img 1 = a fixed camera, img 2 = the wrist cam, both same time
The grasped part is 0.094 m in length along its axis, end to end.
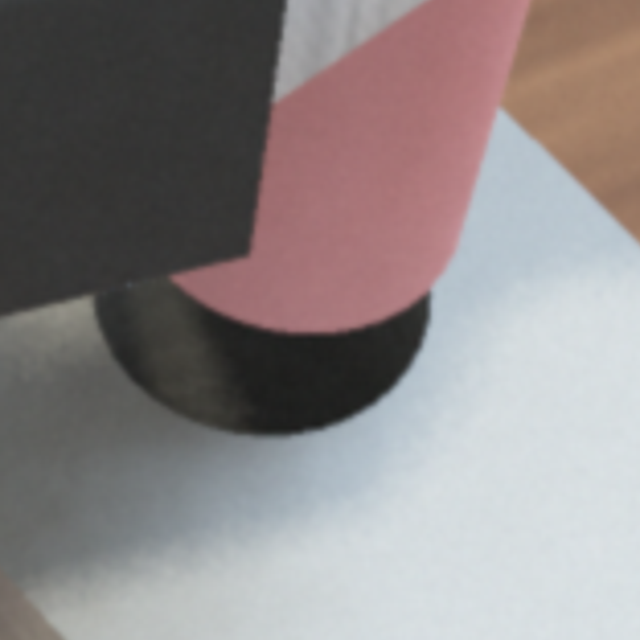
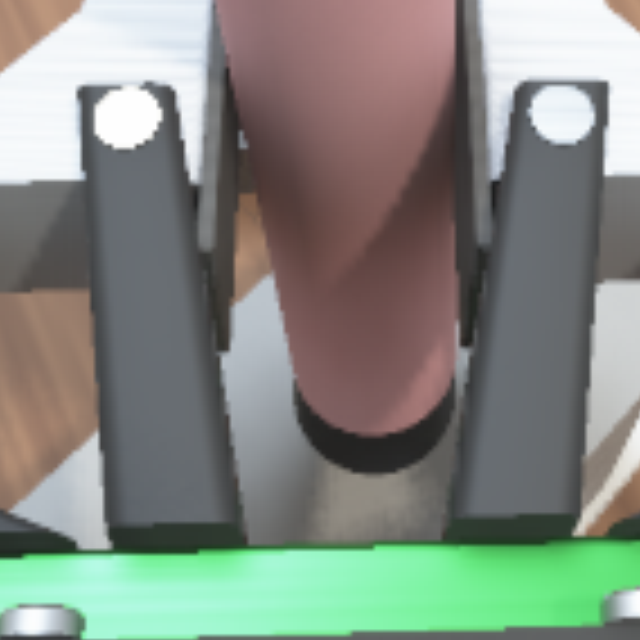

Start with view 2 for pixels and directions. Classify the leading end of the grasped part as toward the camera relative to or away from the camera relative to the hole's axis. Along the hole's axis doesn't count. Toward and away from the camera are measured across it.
away
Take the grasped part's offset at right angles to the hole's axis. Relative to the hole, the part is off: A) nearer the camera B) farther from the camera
B
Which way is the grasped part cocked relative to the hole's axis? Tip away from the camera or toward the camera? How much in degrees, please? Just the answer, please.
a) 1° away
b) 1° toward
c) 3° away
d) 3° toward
d
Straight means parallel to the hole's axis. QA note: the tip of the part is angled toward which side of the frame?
Right
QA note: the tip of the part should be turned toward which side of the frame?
Left
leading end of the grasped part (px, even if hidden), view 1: (289, 214)
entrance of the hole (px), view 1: (261, 289)
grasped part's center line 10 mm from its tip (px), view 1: (317, 96)
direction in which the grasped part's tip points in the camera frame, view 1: [-0.11, 0.52, 0.85]
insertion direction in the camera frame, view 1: [-0.05, 0.47, 0.88]
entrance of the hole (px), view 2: (374, 388)
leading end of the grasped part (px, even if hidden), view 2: (375, 357)
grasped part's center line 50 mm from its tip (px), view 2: (349, 117)
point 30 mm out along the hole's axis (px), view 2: (379, 284)
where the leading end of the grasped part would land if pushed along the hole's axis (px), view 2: (374, 380)
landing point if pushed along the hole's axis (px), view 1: (277, 290)
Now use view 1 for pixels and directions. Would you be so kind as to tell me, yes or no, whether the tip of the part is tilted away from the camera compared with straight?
No
